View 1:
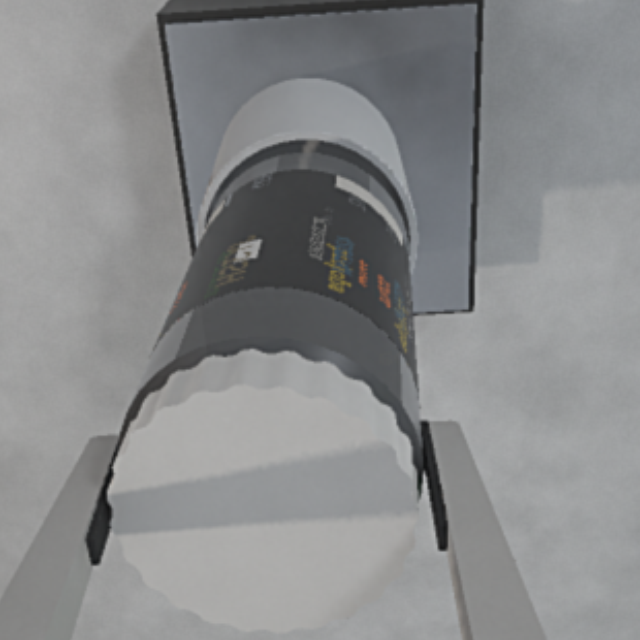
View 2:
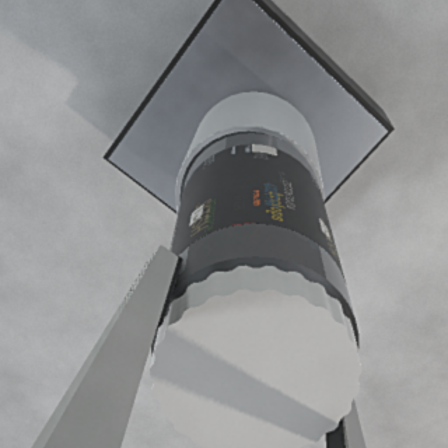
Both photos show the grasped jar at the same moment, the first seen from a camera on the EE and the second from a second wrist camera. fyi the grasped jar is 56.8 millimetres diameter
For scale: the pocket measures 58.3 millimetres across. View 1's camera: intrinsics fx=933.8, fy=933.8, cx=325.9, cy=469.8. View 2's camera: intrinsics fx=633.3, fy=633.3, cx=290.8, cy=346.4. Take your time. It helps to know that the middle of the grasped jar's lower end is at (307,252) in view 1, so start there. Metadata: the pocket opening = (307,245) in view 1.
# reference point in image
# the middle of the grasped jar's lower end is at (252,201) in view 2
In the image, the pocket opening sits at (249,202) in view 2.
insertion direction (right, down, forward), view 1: [-0.01, -0.56, 0.83]
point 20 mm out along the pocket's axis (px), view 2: (247,220)

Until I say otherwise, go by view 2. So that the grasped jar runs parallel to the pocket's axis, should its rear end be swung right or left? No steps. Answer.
left

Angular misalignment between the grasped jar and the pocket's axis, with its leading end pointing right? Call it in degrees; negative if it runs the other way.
-3
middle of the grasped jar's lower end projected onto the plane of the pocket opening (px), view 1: (307,250)
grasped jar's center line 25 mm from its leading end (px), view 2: (252,225)

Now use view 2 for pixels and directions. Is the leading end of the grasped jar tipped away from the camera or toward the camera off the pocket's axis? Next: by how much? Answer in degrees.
1 deg toward
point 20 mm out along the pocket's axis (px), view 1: (306,272)
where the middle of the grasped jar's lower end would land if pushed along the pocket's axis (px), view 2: (252,199)
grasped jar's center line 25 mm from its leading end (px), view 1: (301,288)

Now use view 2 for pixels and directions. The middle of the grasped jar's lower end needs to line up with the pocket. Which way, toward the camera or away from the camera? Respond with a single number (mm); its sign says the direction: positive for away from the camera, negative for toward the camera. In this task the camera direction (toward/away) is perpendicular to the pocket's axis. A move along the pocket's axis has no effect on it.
1

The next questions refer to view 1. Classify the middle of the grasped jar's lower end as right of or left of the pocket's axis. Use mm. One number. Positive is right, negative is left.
0
